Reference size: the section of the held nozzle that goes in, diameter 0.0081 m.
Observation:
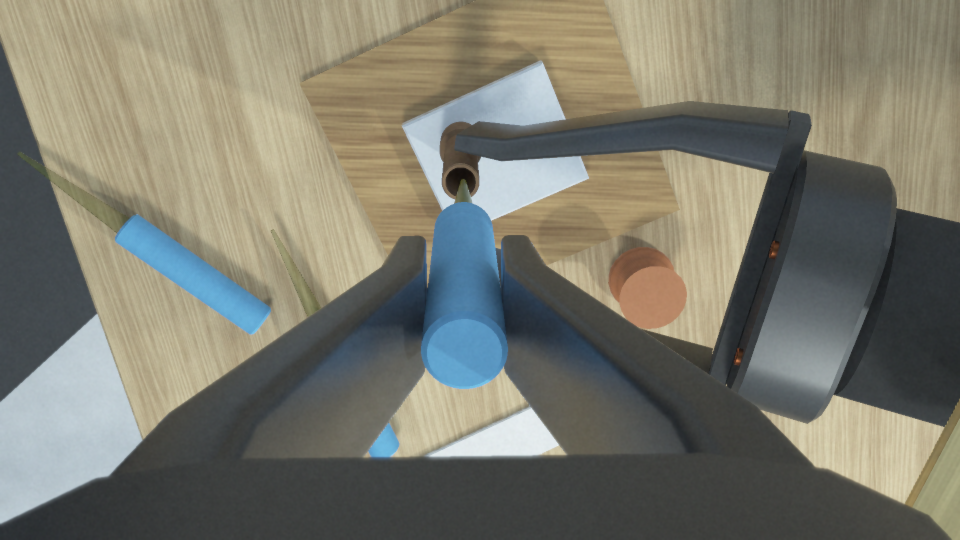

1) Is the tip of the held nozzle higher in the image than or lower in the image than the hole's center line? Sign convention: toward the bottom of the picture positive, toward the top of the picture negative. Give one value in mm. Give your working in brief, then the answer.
Tip at [463, 181], hole at [460, 182]
Gap along the axis ≈ 9.1 mm
Pushed straight in, it lands at [463, 174]
Its miss has a component of 7.6 px toward the top of the picture
Scale that way ≈ 3.14 px/mm
Offset = 7.6 / 3.14 = 2.4 mm
=> -2.4
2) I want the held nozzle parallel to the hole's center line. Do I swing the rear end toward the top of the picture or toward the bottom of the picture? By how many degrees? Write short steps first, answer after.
Tip at [463, 181]
50 mm back along its center line: [463, 232]
If it were straight, that would be at [463, 232]
The difference has a component of 0.0 px toward the top of the picture
At about 3.98 px/mm, that's 0.0 / 3.98 = 0.0 mm
Its rear end leans asin(0.0 / 50) = 0° that way
=> 0°
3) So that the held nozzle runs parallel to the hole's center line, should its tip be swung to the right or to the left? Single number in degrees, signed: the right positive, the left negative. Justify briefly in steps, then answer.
Tip at [463, 181]
50 mm back along its center line: [463, 232]
If it were straight, that would be at [463, 232]
The difference has a component of 0.0 px to the right
At about 4.17 px/mm, that's 0.0 / 4.17 = 0.0 mm
Its rear end leans asin(0.0 / 50) = 0° that way
=> 0
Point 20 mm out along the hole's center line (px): [460, 199]
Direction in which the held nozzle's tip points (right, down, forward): [-0.02, -0.35, 0.94]
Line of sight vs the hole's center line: 14°
